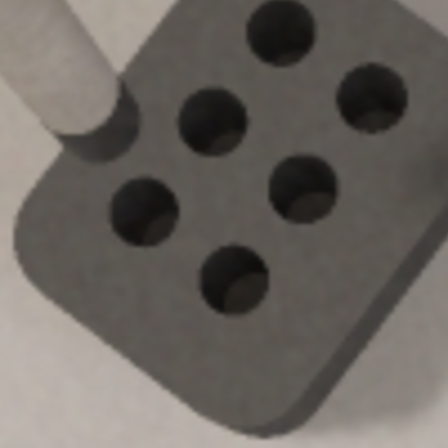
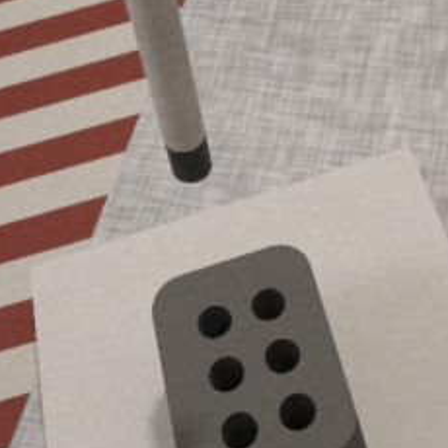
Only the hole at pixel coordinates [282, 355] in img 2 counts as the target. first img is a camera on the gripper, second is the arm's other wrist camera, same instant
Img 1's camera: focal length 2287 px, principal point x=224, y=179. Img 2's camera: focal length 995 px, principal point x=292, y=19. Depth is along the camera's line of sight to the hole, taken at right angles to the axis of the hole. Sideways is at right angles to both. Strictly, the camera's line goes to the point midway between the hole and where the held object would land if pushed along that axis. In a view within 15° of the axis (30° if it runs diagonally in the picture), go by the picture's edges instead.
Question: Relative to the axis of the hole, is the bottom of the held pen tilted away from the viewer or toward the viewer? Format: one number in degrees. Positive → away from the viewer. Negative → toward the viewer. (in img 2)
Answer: 3
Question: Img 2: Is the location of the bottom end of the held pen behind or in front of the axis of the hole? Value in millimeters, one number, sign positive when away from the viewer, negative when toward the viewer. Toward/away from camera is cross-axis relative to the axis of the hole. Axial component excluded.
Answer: 12.4
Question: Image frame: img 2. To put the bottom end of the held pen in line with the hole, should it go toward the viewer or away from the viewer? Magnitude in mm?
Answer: Toward, 12.4 mm
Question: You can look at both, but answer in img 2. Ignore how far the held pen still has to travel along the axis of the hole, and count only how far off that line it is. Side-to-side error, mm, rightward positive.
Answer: -2.8 mm
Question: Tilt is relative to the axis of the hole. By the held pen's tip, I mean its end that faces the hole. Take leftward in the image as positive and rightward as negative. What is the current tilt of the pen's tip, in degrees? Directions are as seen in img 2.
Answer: 5°
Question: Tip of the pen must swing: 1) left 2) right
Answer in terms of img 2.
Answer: 2
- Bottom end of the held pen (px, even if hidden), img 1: x=100, y=124
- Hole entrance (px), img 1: x=212, y=121
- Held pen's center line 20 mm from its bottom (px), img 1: x=55, y=67
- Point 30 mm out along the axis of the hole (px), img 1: x=186, y=77
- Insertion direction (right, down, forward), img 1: [0.09, 0.14, 0.98]
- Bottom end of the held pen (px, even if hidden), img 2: x=192, y=168
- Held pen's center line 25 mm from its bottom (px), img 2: x=174, y=94
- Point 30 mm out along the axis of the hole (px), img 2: x=260, y=301
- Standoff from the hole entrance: 69.4 mm
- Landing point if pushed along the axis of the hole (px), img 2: x=254, y=317
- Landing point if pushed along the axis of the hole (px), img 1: x=181, y=216
